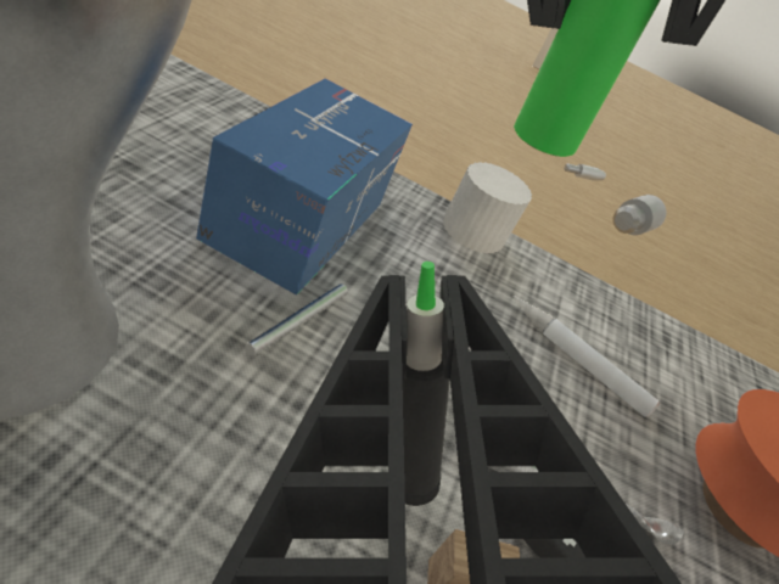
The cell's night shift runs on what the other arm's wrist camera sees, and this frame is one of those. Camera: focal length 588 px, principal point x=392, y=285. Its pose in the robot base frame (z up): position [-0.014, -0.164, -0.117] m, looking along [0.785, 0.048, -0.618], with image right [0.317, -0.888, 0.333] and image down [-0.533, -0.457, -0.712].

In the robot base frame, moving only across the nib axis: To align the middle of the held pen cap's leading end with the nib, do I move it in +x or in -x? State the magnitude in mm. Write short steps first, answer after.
Move right ≈ -18.0 mm, along [0.14, -0.93, 0.33]
Move away from the camera ≈ -12.7 mm, along [0.99, 0.14, -0.03]
x: -18.0 × 0.14 + -12.7 × 0.99 = -15.1 mm
Answer: -x, 15.1 mm

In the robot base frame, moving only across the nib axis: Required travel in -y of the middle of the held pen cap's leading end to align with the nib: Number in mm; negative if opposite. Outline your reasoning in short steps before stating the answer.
Move right ≈ -18.0 mm, along [0.14, -0.93, 0.33]
Move away from the camera ≈ -12.7 mm, along [0.99, 0.14, -0.03]
y: -18.0 × -0.93 + -12.7 × 0.14 = 15.0 mm
Answer: -15.0

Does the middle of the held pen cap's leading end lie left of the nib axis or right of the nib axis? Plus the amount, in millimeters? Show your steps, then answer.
Leading end at x=544, y=138, nib at x=427, y=264
Gap along the axis ≈ 20.7 mm
Pushed straight on, it lands at x=527, y=240
Its miss has a component of 95.4 px right
Scale that way ≈ 5.31 px/mm
Offset = 95.4 / 5.31 = 18.0 mm
Answer: right, 18.0 mm

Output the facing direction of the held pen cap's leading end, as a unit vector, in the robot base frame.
[0.04, -0.05, -1.00]

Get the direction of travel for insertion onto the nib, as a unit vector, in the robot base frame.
[0.01, -0.33, -0.94]

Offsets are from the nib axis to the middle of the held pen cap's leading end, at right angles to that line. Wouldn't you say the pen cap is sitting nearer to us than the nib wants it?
No

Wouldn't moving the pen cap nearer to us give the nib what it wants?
Yes

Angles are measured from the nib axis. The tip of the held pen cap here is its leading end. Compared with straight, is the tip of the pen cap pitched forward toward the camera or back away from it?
The tip is pitched back away from the camera.

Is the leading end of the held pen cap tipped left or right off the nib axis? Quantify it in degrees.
left, 16°

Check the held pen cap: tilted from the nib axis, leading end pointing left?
yes

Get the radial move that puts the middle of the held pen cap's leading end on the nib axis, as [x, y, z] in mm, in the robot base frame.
[-15.1, 15.0, -5.5]

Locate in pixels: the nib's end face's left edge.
x=421, y=264

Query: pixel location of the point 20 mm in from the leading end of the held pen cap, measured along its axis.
x=602, y=25

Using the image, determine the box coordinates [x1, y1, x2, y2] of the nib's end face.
[421, 261, 434, 268]

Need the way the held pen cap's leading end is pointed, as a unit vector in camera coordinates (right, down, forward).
[-0.28, 0.71, 0.65]

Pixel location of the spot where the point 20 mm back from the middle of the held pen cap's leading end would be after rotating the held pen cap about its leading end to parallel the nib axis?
x=565, y=16
